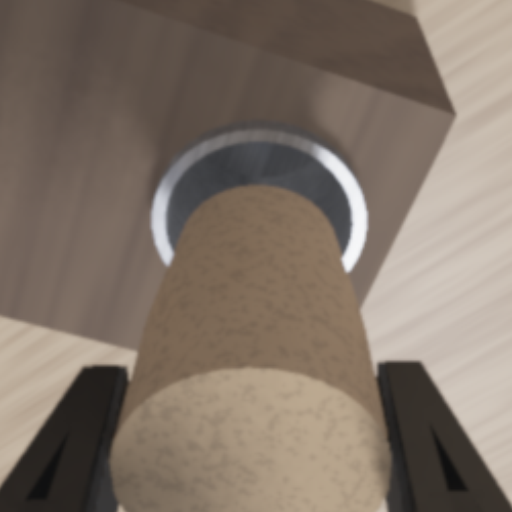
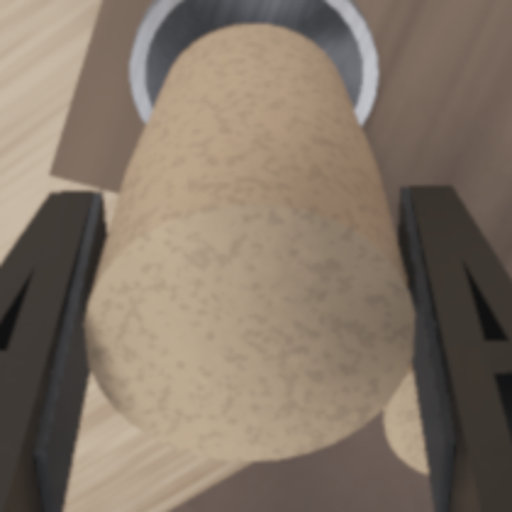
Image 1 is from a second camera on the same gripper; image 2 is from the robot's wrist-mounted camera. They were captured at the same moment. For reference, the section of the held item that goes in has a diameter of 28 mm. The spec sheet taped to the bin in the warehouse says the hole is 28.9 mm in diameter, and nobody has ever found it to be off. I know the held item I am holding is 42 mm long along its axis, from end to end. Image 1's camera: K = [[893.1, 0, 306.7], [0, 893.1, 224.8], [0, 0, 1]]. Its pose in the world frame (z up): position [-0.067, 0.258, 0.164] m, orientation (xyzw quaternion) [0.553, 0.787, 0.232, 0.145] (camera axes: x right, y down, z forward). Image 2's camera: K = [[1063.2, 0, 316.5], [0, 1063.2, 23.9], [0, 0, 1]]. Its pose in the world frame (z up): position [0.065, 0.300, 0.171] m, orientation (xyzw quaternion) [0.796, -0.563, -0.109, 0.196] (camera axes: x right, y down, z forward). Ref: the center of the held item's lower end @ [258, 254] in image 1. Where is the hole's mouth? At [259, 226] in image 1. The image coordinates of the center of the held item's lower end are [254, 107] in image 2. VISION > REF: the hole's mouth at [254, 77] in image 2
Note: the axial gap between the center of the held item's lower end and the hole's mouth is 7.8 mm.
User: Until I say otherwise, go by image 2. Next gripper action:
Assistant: It's lined up and straight, so slide it straight in.
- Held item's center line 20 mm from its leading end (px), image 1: [255, 342]
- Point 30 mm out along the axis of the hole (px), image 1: [255, 353]
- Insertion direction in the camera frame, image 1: [-0.03, -0.53, 0.85]
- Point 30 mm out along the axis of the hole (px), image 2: [253, 212]
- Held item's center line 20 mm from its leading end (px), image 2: [253, 199]
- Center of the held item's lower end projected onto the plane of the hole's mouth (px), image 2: [254, 77]
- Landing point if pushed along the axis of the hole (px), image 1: [259, 226]
